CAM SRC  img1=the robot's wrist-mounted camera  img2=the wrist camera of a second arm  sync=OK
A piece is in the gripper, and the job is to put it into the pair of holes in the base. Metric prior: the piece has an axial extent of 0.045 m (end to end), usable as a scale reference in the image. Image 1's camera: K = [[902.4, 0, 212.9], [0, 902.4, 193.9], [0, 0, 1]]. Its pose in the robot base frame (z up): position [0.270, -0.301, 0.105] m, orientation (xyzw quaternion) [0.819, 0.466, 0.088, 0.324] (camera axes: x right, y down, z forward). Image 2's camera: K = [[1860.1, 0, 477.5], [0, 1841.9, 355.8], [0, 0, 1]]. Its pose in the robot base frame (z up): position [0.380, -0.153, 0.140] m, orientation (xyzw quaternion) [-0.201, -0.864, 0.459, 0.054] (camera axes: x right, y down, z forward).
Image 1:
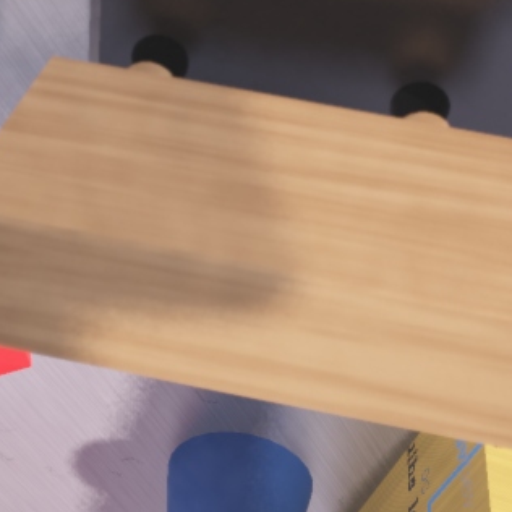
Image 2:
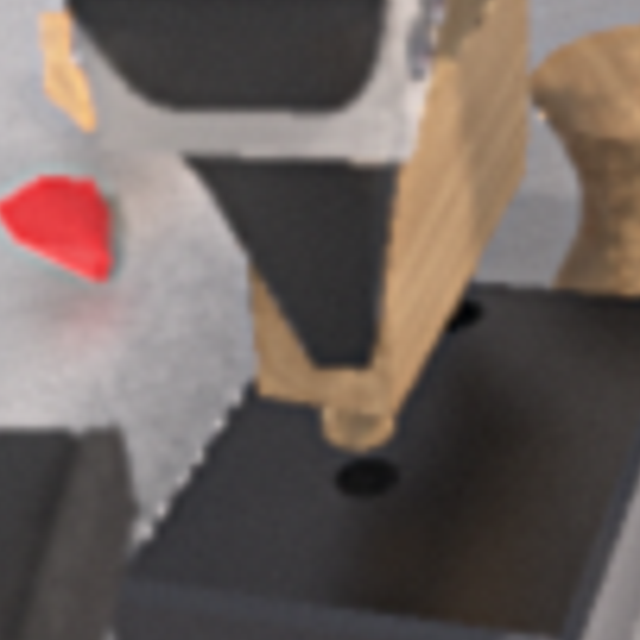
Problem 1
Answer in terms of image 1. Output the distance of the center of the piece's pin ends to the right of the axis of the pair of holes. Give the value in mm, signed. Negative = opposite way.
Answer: 0.1
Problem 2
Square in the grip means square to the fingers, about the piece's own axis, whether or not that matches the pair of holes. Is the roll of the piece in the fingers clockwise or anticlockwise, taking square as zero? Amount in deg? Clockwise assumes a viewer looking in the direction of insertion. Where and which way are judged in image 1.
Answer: 11° clockwise
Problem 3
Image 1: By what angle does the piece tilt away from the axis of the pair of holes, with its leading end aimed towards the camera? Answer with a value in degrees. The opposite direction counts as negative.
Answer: -5
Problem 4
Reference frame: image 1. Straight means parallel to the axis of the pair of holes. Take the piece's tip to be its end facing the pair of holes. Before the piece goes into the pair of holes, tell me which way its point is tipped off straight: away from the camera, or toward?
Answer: Away
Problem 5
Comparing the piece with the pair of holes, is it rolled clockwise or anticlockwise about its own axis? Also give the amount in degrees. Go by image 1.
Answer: 0°
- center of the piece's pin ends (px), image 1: (284, 112)
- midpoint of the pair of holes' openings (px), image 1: (288, 83)
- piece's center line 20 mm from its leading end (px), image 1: (269, 193)
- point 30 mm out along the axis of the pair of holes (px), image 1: (264, 220)
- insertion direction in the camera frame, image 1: [0.16, -0.61, 0.77]
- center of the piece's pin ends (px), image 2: (406, 346)
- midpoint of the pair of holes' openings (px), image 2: (413, 391)
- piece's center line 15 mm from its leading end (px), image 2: (403, 250)
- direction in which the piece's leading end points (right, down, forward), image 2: [0.00, 0.80, 0.60]
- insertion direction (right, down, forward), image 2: [0.09, 0.81, 0.57]
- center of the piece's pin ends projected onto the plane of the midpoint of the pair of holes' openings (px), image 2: (412, 391)
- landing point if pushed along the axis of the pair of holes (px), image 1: (289, 84)
